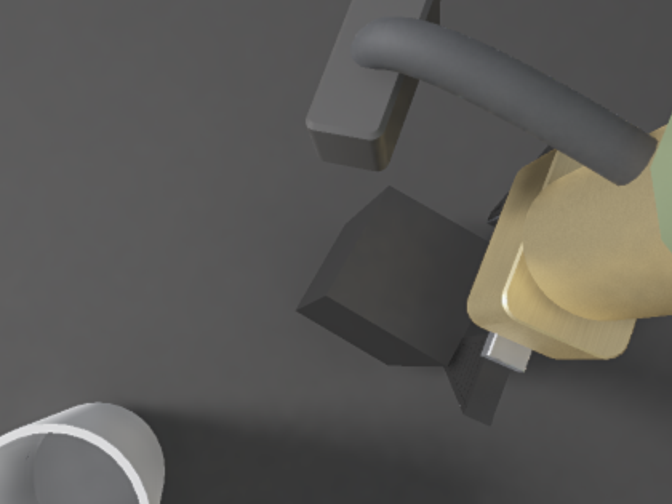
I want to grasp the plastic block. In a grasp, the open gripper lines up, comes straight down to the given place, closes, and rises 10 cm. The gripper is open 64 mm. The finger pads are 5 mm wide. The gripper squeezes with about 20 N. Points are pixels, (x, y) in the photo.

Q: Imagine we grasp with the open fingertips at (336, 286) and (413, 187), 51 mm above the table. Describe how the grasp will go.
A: A finger hits the plastic block on the way in.
